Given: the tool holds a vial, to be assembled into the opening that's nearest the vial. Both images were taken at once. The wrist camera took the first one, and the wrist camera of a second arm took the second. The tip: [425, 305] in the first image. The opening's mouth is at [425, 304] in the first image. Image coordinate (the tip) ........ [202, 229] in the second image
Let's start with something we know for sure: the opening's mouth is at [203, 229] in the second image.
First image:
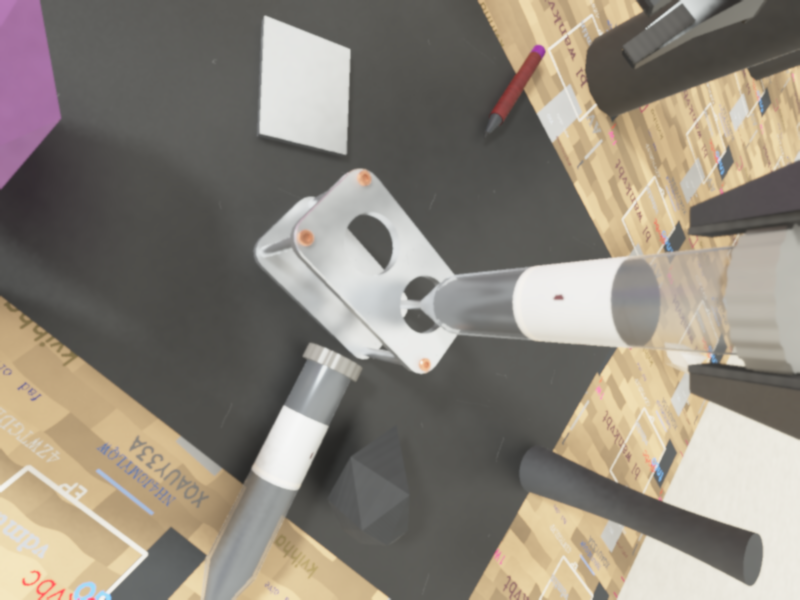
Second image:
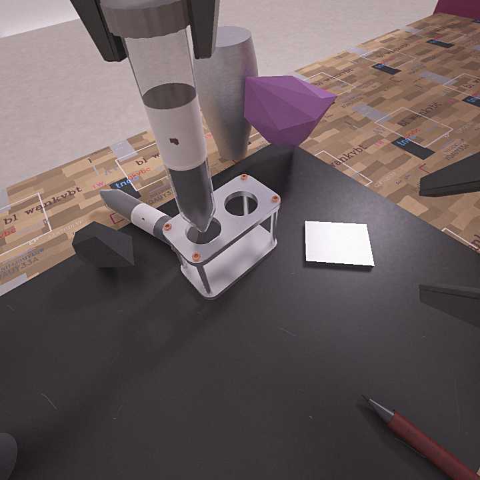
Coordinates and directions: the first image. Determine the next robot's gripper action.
It's lined up and straight, so push it straight in.
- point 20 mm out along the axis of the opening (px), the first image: [455, 305]
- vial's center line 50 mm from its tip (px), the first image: [514, 303]
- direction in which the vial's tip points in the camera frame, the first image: [-0.53, 0.02, 0.85]
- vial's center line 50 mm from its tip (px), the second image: [188, 171]
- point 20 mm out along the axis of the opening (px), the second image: [197, 209]
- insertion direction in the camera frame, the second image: [0.06, 0.59, 0.81]
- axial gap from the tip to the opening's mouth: 0.2 mm
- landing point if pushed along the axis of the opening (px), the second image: [203, 229]
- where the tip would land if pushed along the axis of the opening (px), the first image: [425, 305]

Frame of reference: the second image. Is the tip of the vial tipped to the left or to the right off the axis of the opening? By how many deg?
left, 1.1 degrees
